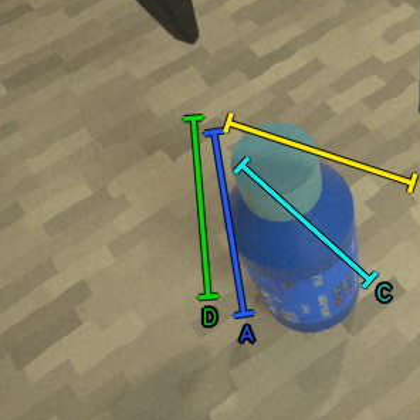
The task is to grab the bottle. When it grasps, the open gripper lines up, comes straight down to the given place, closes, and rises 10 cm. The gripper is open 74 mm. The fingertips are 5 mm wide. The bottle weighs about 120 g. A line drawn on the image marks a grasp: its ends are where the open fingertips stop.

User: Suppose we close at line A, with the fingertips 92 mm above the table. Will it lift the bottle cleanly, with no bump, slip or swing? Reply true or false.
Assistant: false
